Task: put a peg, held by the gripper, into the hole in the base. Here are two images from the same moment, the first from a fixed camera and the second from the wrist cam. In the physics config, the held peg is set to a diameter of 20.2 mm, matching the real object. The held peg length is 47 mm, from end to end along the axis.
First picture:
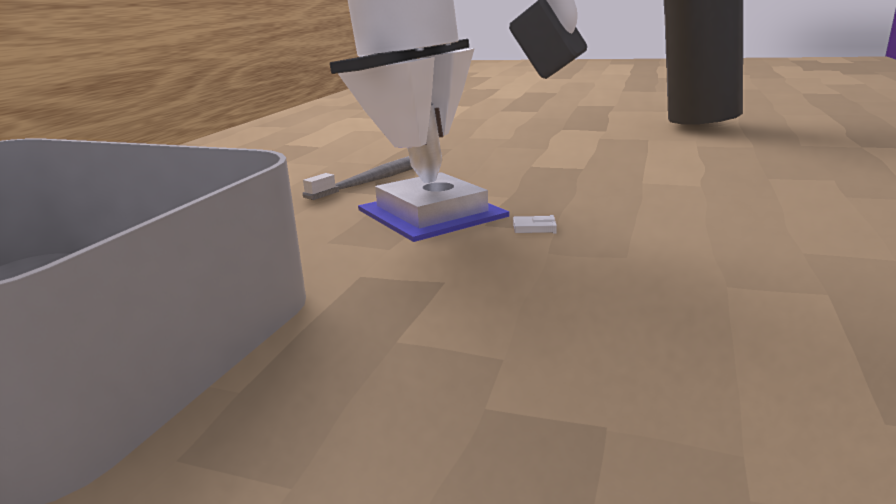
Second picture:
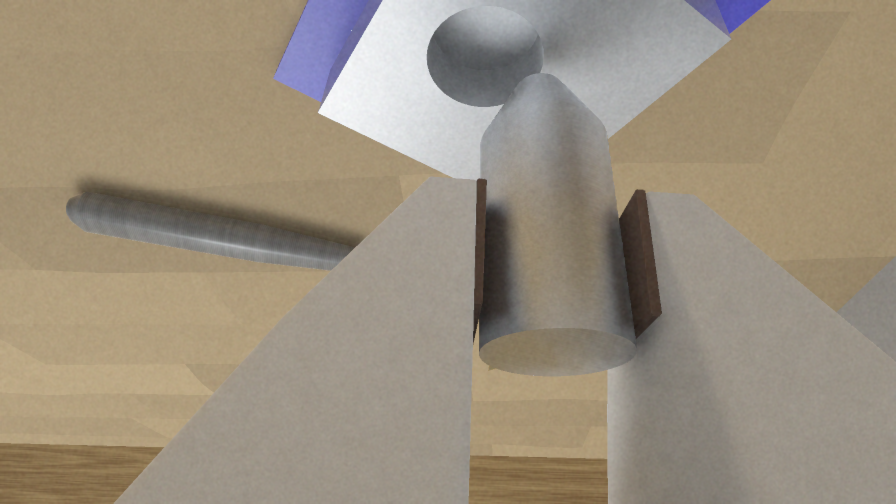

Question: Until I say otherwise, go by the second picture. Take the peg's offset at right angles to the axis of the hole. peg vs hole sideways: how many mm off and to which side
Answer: 9 mm, right
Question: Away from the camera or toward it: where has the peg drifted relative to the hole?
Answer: Away from it
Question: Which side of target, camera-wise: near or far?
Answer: Far.
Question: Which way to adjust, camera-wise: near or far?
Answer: Near.
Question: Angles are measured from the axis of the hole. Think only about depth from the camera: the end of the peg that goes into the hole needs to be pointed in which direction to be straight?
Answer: Away from the camera
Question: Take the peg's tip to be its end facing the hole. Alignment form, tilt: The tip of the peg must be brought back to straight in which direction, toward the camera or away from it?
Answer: The tip must be brought back 6.5° away from the camera.
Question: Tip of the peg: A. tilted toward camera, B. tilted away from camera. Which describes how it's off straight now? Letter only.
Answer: A
